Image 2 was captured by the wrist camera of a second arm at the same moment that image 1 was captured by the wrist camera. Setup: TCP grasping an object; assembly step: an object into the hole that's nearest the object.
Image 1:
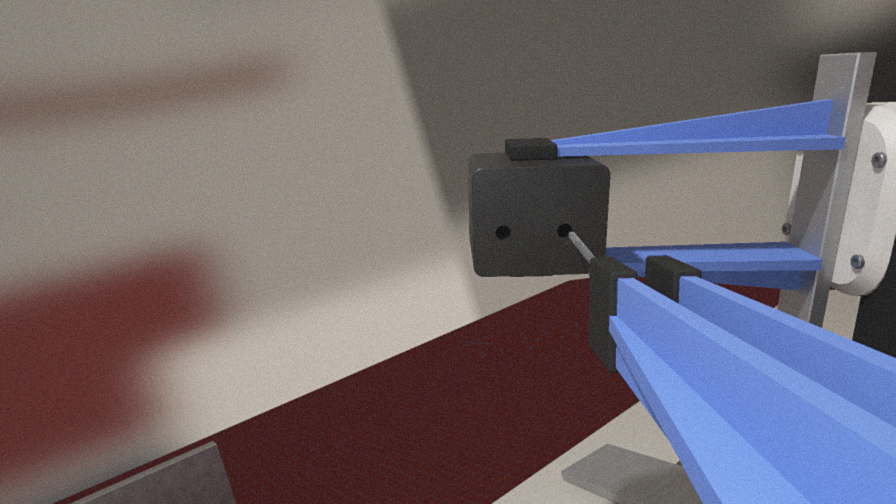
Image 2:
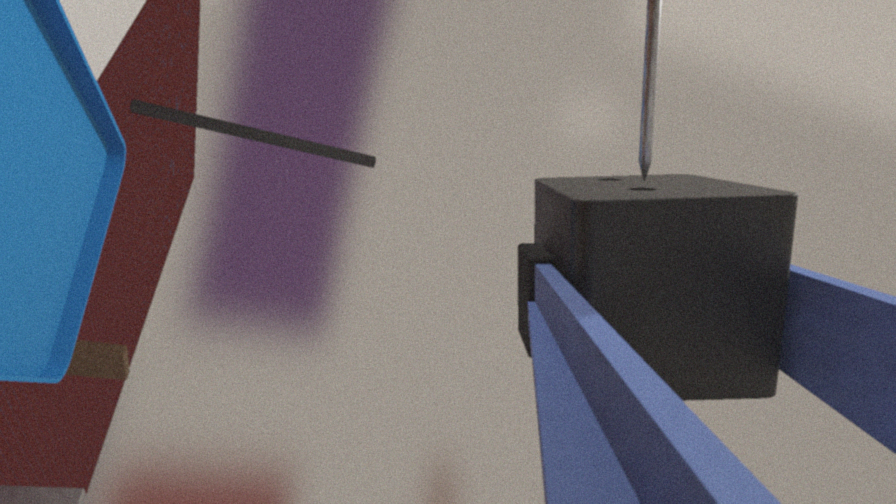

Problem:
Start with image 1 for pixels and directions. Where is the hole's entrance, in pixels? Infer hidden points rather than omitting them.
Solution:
(564, 230)
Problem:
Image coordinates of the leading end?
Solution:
(569, 232)
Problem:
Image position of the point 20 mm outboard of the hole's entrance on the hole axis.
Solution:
(579, 249)
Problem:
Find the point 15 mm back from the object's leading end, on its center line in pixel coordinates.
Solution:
(580, 245)
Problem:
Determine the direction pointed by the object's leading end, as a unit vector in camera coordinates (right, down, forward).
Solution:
[0.00, -0.30, 0.95]
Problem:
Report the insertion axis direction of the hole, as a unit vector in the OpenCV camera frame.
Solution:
[0.00, -0.31, 0.95]
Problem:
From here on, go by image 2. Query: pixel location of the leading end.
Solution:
(644, 180)
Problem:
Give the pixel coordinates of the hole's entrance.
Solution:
(641, 189)
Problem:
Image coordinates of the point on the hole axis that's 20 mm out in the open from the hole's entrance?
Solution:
(647, 74)
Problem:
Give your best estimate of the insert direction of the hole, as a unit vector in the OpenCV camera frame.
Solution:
[0.03, 0.98, 0.22]
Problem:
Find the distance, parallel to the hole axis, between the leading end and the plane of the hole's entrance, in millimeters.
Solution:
2 mm
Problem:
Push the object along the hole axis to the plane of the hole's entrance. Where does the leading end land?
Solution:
(643, 189)
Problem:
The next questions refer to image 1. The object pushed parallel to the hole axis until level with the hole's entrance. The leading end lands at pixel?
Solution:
(568, 231)
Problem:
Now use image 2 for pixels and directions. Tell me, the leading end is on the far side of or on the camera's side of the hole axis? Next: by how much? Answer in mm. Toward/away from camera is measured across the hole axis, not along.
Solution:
1 mm to the camera's side
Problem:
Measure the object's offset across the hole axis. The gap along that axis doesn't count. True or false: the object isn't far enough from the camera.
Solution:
True
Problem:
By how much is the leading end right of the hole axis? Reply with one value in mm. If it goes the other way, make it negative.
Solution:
0
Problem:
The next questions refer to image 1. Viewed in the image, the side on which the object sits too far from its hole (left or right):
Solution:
Right
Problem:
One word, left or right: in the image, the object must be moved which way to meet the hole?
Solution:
left
